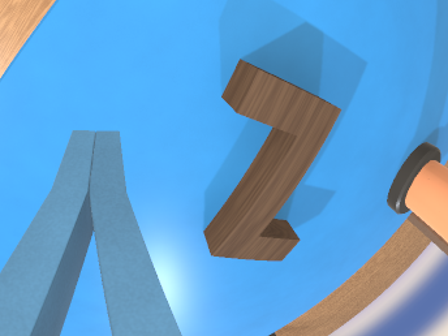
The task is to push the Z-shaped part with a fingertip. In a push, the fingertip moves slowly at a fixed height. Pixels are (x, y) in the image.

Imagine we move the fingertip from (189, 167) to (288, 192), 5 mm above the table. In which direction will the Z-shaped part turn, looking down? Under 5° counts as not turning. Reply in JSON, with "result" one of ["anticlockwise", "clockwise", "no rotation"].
{"result": "anticlockwise"}

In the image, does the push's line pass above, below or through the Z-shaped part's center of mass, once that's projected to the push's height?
Below it

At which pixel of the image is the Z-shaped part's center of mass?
(269, 181)

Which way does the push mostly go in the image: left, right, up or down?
right
